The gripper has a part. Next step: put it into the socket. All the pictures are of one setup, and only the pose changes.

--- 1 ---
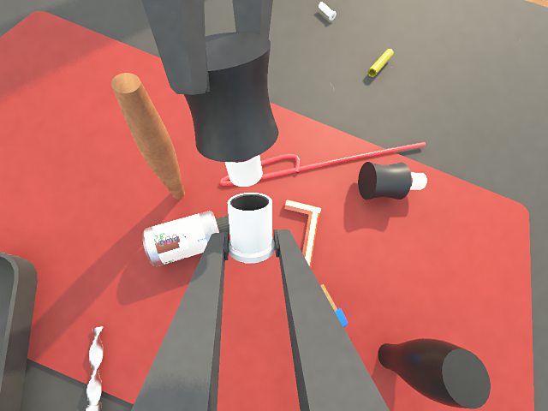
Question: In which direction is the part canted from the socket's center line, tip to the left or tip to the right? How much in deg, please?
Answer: Right, 8°
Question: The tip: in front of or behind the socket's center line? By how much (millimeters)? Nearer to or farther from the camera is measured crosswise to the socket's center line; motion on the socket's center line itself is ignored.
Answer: Behind, 1.7 mm
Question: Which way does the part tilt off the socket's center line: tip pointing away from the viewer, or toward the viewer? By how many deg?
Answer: Away, 21°
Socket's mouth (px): (249, 201)

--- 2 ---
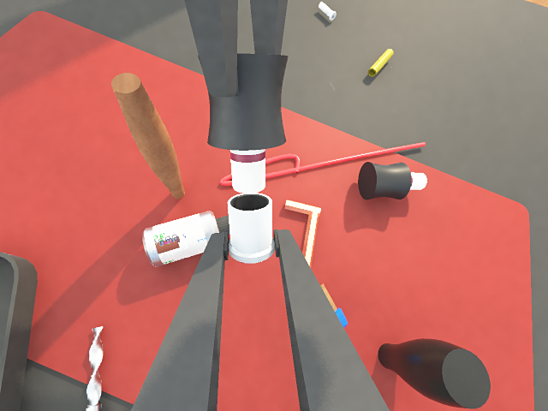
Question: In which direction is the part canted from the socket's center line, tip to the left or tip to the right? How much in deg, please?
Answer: 0°
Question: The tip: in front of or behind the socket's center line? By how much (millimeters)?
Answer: 0.0 mm
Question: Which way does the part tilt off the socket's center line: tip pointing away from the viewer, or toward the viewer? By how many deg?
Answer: 0°
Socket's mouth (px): (249, 201)
